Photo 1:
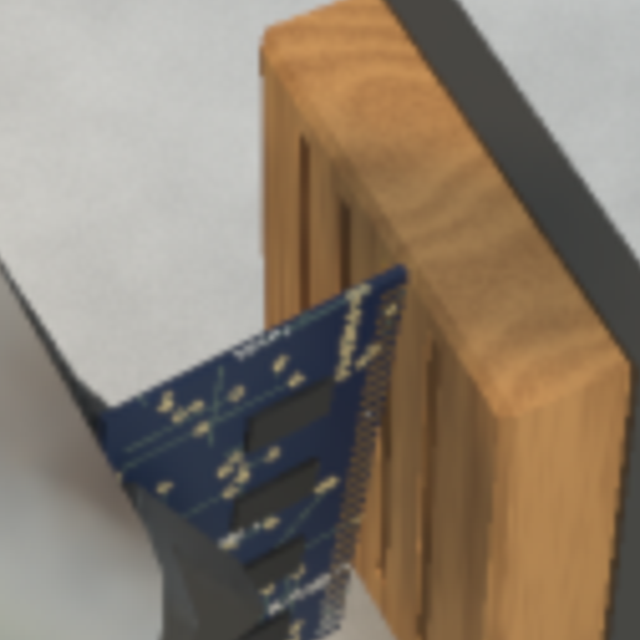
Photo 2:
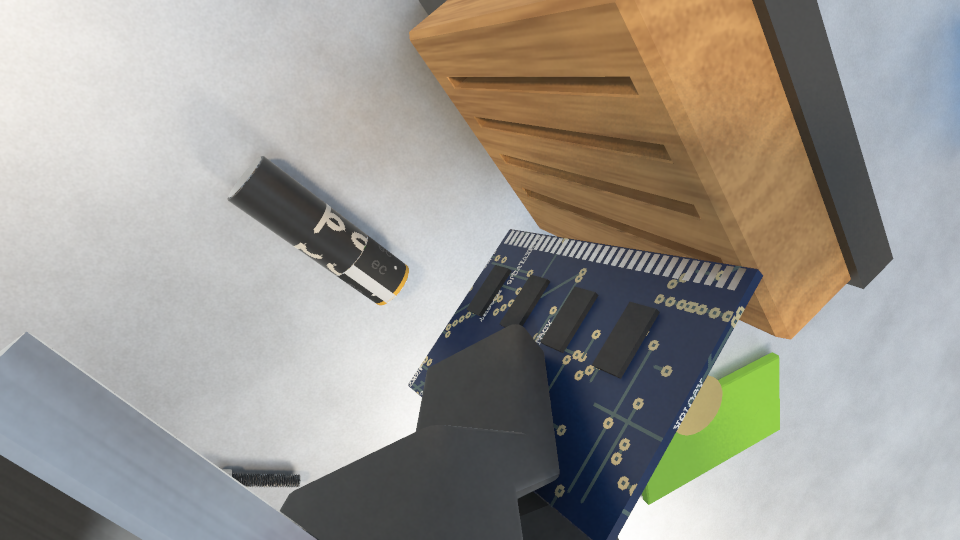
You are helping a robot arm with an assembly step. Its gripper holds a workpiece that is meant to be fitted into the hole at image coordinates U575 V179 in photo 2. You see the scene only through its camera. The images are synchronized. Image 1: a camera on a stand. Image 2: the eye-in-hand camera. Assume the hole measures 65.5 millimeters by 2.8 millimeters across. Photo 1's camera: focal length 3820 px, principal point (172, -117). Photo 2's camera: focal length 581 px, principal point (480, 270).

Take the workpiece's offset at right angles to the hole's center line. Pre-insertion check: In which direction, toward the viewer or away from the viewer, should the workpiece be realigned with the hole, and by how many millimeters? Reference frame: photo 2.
Away from the viewer, 5 mm
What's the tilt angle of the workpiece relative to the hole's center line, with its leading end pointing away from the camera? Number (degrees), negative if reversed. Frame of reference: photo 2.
2
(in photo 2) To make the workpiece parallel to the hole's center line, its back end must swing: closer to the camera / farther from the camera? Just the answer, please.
farther
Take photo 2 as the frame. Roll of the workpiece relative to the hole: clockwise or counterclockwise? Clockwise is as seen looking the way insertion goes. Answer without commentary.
counterclockwise
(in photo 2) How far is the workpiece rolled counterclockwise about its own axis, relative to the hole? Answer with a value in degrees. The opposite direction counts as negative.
2
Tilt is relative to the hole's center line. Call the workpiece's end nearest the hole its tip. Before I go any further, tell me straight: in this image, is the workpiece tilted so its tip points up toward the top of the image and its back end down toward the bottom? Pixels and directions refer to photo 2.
Yes
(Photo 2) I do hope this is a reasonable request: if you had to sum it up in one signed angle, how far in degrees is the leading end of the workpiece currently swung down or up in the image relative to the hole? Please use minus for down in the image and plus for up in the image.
+14°
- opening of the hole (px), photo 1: (383, 432)
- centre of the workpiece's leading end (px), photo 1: (370, 453)
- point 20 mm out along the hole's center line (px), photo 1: (235, 493)
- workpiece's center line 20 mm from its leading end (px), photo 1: (236, 524)
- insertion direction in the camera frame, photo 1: [0.90, -0.33, 0.27]
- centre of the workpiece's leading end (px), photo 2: (604, 245)
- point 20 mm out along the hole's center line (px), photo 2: (500, 246)
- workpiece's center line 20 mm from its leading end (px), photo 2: (548, 337)
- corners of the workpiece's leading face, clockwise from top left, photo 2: (512, 228), (751, 267), (756, 273), (517, 232)
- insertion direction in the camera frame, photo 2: [0.73, -0.67, 0.12]
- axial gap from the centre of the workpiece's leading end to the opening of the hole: 6 mm
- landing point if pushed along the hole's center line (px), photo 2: (629, 222)
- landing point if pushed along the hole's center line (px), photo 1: (418, 433)
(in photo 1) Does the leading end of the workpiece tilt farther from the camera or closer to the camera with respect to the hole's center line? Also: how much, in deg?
farther, 14°
